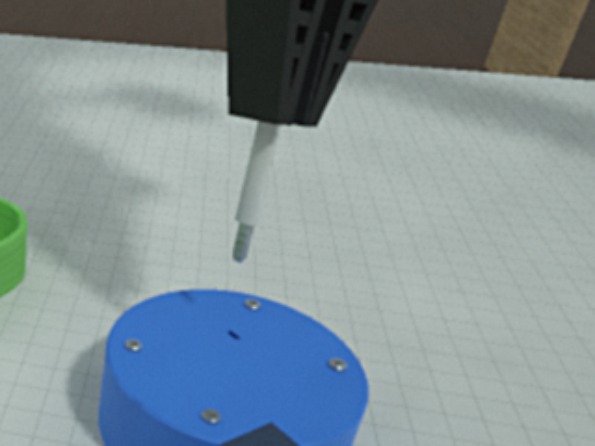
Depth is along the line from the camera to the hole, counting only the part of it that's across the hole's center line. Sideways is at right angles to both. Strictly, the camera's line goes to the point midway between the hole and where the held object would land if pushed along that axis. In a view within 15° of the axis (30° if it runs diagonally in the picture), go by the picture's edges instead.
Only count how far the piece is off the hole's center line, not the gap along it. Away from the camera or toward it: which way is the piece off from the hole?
away
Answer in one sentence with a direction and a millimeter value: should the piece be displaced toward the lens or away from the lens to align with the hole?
It should be displaced 3.3 mm toward the lens.
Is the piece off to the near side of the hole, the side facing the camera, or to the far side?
far
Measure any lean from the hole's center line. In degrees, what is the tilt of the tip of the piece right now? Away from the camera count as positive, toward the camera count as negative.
-16°
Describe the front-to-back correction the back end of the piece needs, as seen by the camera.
Leaning toward the camera
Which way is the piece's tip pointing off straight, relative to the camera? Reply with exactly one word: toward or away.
toward
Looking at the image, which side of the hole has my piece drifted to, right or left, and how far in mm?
Left, 3.3 mm
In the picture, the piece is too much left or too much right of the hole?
Too much left
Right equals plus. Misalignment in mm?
-3.3 mm
